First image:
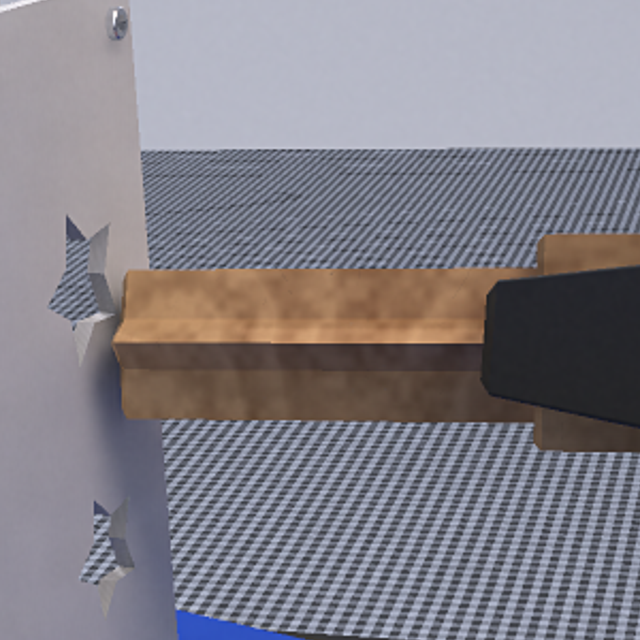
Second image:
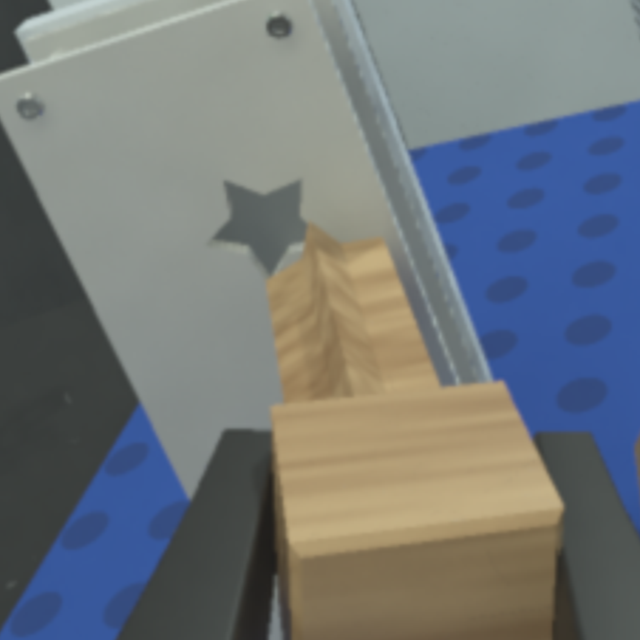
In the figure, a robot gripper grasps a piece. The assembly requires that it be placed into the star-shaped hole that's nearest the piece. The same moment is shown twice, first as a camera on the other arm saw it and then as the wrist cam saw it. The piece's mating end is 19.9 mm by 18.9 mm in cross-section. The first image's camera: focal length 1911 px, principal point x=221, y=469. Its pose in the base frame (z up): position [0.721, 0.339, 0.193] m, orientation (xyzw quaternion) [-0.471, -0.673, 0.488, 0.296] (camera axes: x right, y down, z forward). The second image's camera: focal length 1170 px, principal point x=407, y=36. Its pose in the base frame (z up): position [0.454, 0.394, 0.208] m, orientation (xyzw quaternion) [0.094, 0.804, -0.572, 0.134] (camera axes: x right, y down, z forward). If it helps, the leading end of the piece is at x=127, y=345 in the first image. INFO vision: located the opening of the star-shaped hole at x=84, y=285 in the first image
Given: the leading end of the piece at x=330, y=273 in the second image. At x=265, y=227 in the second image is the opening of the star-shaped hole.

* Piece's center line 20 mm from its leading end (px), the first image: x=273, y=345
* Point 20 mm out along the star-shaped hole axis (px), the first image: x=226, y=292
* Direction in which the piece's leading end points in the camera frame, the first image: [-0.98, -0.02, 0.20]
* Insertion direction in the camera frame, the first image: [-0.92, -0.08, 0.38]
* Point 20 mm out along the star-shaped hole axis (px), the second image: x=249, y=293
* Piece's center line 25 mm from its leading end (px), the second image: x=351, y=354
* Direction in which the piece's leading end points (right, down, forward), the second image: [-0.19, -0.27, 0.95]
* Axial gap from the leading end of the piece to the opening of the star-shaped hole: 1.8 mm
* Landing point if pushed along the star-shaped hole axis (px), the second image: x=330, y=267
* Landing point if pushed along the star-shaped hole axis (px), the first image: x=115, y=344

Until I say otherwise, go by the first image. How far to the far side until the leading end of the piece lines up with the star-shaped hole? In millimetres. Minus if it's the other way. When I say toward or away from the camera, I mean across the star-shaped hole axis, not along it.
-10.1

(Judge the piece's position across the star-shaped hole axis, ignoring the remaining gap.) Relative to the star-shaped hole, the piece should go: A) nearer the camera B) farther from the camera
A

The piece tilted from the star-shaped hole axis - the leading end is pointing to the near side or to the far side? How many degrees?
11° to the near side

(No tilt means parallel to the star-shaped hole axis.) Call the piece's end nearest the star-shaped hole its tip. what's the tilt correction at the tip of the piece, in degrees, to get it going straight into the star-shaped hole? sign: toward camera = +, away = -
-11°

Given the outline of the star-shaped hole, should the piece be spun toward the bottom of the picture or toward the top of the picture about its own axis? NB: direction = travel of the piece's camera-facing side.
Down

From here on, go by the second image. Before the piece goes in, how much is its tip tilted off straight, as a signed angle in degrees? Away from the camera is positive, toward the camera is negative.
+5°

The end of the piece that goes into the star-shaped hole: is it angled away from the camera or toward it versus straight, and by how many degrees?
Away from the camera, 5°

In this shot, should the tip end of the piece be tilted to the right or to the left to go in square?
It should be tilted to the right.
